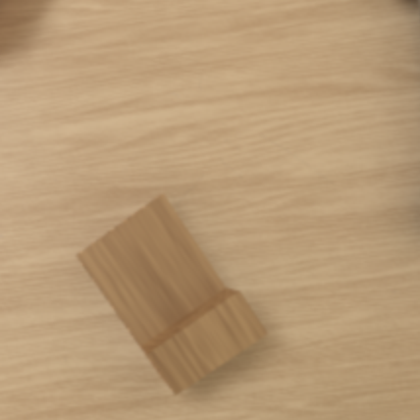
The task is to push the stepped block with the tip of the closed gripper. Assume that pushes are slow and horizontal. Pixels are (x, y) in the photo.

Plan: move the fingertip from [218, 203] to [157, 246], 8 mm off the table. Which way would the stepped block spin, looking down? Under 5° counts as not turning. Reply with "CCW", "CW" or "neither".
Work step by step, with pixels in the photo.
In the photo, it goes mostly left.
The center of mass is at [175, 307].
The push's line passes above the center of mass.
Pushing left, above the center of mass, turns it counterclockwise.
Answer: CCW
